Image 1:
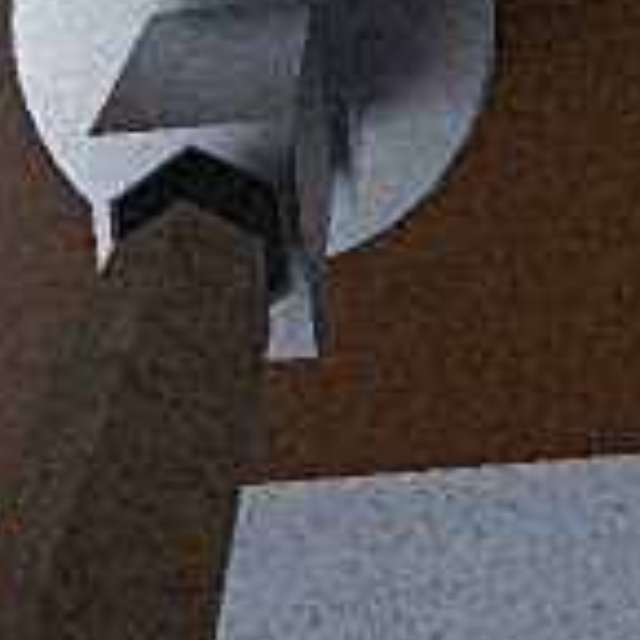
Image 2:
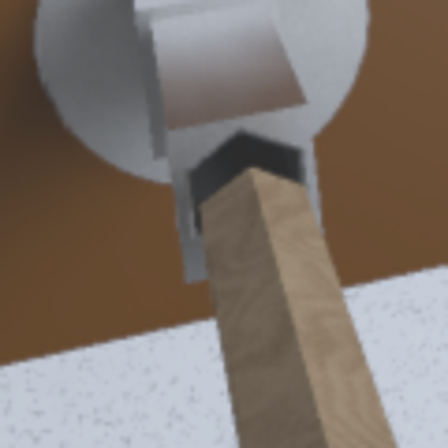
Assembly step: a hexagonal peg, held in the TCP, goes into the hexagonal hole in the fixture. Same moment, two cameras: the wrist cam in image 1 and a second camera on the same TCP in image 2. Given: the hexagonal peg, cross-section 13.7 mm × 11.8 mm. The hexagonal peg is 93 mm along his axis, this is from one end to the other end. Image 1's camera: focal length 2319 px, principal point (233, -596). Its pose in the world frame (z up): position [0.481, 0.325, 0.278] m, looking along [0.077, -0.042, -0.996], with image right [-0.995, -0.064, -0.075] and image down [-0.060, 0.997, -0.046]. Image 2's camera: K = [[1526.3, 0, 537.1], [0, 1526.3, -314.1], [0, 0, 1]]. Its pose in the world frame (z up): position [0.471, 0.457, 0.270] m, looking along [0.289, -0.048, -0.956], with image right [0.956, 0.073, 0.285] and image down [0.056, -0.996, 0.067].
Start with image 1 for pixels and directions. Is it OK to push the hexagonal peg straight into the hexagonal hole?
Yes. It's lined up and straight, so guide it straight in.
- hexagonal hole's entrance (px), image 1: (200, 246)
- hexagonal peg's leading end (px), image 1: (190, 290)
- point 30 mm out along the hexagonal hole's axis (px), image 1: (160, 385)
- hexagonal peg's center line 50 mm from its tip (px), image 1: (103, 578)
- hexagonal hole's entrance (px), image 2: (247, 193)
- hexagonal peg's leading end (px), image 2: (255, 224)
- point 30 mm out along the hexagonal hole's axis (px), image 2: (278, 307)
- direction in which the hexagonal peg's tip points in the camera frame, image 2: [-0.29, -0.08, 0.95]
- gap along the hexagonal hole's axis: 9.8 mm
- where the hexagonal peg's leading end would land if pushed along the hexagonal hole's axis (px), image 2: (246, 191)
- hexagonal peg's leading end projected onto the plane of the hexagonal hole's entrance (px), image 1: (202, 249)
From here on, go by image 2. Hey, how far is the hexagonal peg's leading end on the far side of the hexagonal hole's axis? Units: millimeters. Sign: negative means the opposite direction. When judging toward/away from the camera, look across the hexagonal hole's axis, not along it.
-0.3
